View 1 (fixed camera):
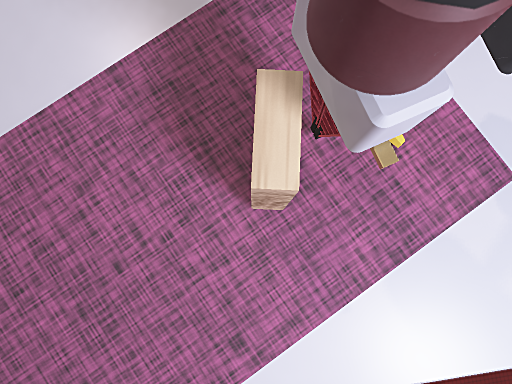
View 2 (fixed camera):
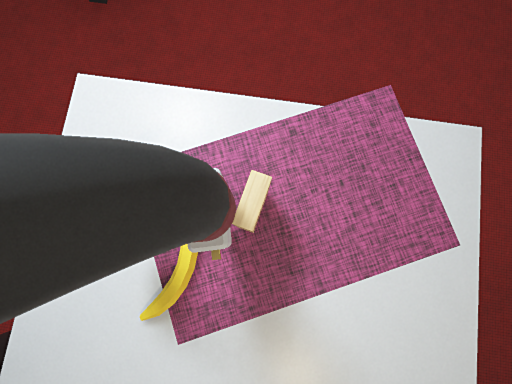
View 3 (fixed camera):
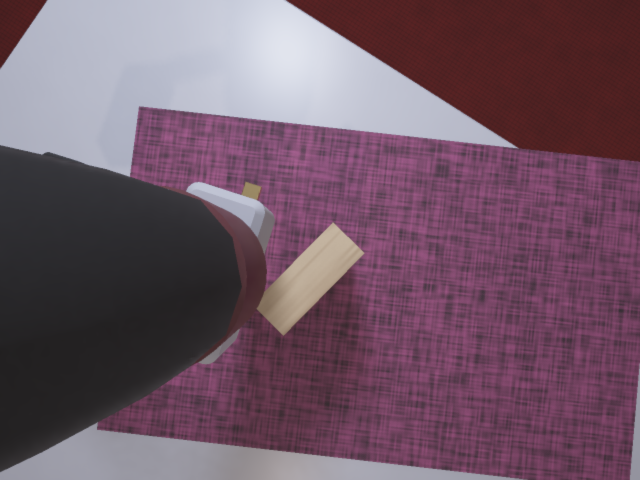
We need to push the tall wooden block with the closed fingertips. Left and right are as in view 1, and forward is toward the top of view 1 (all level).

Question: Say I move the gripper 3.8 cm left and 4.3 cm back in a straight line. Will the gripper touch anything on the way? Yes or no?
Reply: Yes
